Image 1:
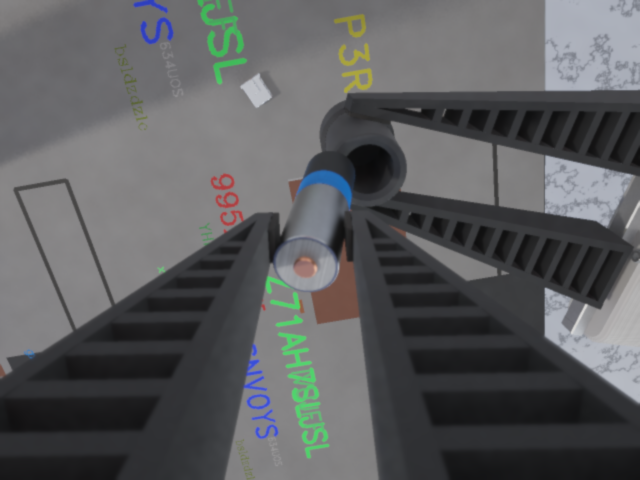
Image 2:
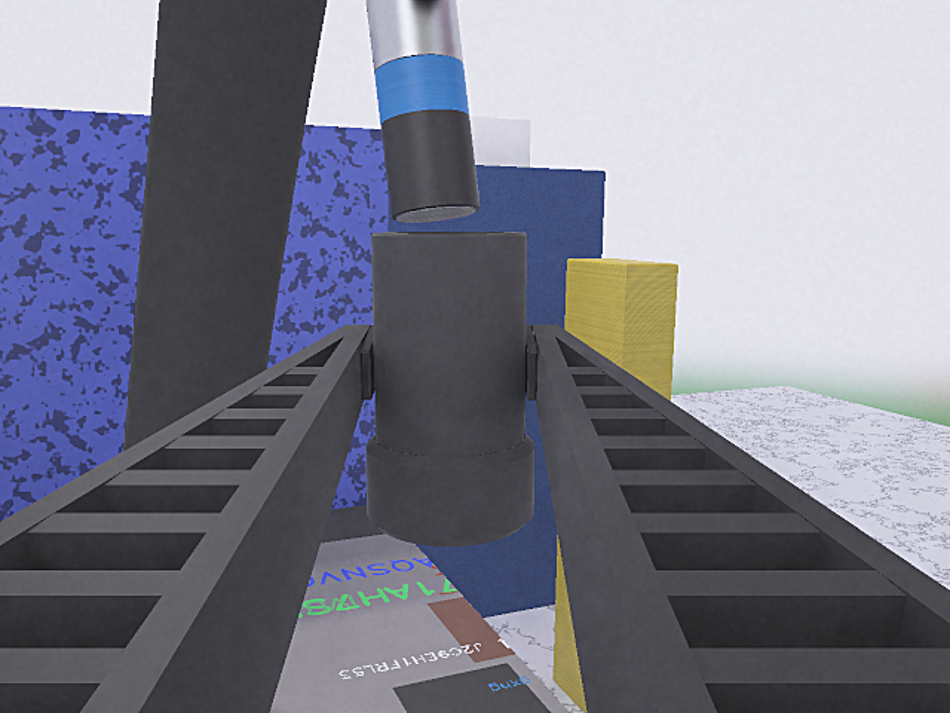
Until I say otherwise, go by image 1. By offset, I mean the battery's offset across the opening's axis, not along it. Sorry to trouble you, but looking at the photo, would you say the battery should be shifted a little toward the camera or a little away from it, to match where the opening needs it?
away
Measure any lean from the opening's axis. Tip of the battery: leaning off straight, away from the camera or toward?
Toward
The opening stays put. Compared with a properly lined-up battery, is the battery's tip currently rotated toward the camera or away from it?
The tip is rotated 2° toward the camera.
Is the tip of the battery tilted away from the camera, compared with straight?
No
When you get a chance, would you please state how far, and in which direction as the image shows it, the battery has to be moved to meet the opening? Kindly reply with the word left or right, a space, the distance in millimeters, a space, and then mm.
right 10.9 mm
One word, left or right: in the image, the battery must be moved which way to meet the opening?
right
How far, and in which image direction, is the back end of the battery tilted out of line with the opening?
10° to the left
